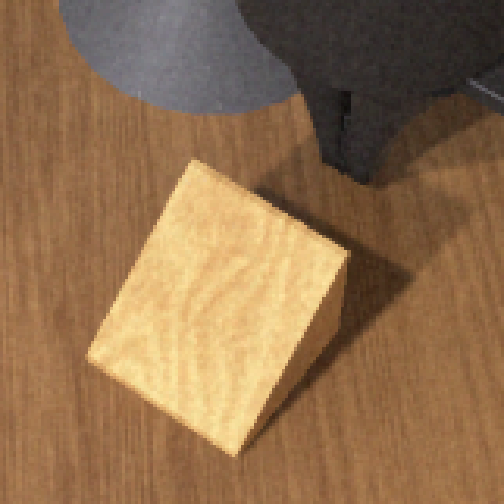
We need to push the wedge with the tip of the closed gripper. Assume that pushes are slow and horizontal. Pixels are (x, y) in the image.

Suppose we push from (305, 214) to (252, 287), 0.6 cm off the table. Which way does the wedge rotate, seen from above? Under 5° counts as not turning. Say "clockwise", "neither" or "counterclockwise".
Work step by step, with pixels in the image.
In the image, it goes mostly down.
The center of mass is at (229, 301). Projected to the push's height, it's at (228, 315).
The push's line passes through the center of mass.
Pushing down, through the center of mass, slides it with almost no turn.
Answer: neither
